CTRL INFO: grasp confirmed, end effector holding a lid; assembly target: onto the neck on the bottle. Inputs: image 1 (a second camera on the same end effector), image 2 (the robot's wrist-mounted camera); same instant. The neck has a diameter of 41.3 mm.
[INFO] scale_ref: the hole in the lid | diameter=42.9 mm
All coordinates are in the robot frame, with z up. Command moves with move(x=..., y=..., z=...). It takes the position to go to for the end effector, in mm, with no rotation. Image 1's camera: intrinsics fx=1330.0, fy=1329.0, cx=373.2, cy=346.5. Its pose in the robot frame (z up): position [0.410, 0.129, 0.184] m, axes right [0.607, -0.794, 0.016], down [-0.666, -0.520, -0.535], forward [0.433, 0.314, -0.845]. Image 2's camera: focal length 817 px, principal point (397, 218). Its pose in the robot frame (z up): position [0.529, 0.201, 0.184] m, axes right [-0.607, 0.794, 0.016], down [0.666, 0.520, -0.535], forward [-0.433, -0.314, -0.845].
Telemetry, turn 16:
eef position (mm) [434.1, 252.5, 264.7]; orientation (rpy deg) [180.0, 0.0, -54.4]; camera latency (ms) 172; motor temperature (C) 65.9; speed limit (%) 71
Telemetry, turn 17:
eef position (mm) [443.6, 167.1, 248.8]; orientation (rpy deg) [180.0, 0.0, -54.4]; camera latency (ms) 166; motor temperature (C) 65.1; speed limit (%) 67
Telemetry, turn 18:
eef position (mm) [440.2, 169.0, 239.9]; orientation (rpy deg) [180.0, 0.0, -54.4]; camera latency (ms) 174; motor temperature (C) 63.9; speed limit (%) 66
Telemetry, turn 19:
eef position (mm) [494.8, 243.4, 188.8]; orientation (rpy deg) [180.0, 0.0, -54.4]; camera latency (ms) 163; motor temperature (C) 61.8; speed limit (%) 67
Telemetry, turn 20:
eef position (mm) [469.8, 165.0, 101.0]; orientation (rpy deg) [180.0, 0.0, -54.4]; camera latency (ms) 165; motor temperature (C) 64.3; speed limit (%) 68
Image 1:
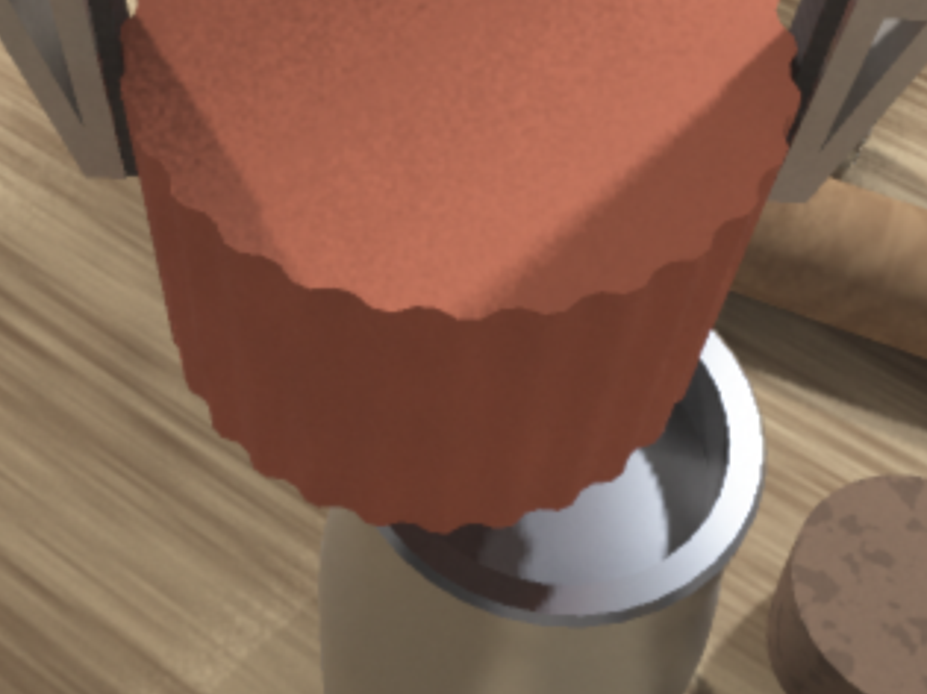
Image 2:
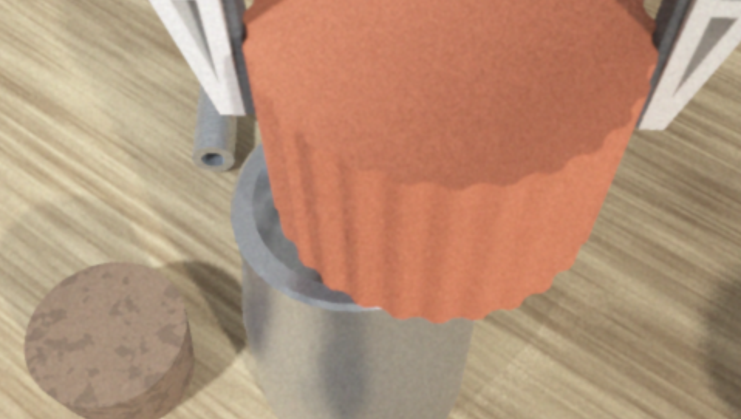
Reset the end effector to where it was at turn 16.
move(x=434.1, y=252.5, z=264.7)

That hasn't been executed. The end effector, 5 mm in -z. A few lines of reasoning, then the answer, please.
Now at [469.8, 165.0, 101.0]
Move by [0.0, 0.0, -5.0]
x: 469.8 + 0.0 = 469.8
y: 165.0 + 0.0 = 165.0
z: 101.0 - 5.0 = 96.0
Final answer: move(x=469.8, y=165.0, z=96.0)
